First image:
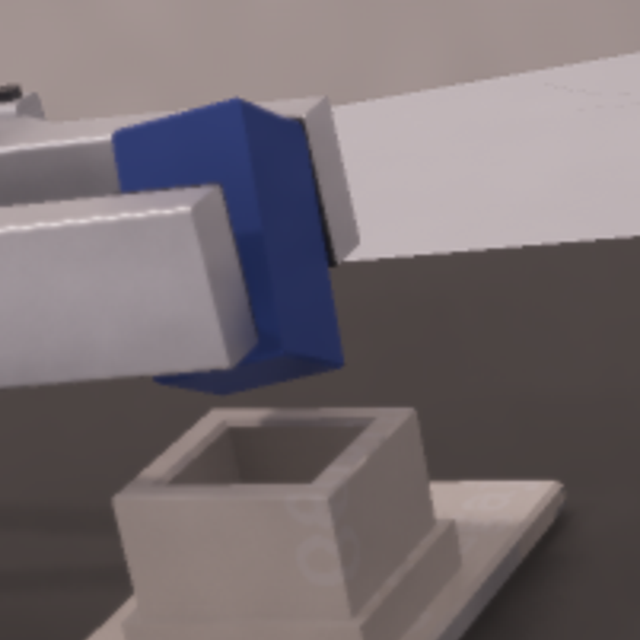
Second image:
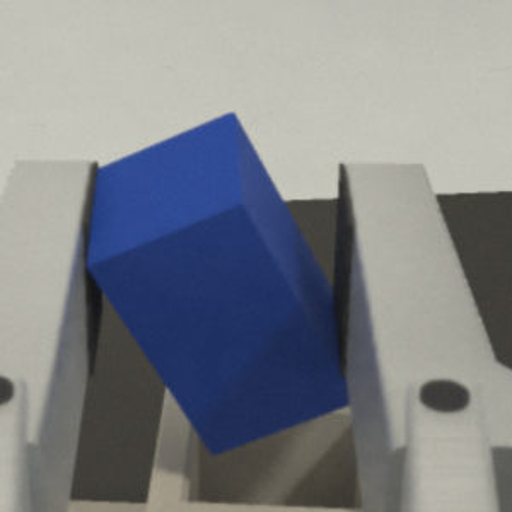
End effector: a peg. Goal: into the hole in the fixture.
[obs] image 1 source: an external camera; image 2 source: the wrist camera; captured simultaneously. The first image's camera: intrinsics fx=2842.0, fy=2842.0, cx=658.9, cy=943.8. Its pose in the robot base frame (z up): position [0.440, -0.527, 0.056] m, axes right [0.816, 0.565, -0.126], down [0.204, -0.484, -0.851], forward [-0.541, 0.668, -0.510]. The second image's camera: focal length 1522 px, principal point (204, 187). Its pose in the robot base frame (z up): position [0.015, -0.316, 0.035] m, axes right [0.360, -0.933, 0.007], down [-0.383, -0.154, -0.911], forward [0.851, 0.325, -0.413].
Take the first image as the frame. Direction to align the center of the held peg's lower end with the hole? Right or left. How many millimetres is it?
Left, 0.1 mm
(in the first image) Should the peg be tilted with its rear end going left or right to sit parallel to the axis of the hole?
Left
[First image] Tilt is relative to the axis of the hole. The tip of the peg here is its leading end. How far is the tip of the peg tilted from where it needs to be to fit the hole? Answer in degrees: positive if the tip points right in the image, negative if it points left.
-2°
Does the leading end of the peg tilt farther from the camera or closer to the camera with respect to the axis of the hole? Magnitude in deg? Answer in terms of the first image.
Closer, 28°
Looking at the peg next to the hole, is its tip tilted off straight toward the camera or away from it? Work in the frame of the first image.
Its tip is tilted off toward the camera.
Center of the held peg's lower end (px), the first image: (251, 376)
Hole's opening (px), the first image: (266, 450)
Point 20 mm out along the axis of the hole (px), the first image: (236, 308)
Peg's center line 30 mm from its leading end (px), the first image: (212, 153)
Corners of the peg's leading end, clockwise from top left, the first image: (160, 384), (281, 356), (339, 368), (222, 395)
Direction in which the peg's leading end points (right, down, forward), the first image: [0.17, 0.99, 0.05]
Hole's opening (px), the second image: (277, 451)
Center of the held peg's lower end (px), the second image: (280, 380)
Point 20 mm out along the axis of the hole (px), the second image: (281, 315)
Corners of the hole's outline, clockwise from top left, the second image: (199, 402), (359, 408), (365, 505), (187, 497)
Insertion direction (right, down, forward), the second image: [-0.01, 0.91, 0.41]
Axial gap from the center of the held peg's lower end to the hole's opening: 10.6 mm
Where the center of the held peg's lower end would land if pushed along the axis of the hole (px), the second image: (278, 450)
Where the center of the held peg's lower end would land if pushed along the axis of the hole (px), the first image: (266, 450)
